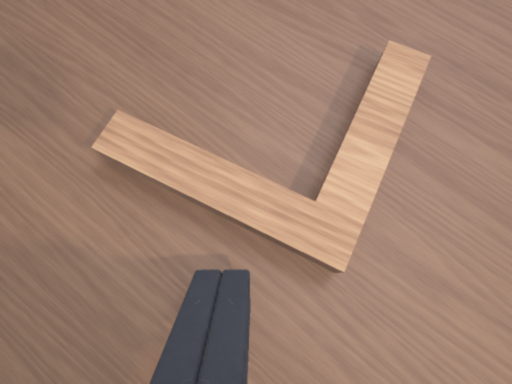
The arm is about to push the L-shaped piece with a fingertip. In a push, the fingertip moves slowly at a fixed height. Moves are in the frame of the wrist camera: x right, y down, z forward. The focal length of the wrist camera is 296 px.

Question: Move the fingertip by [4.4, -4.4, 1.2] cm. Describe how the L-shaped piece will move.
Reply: It slides, and turns counterclockwise by about 20° (seen from above).
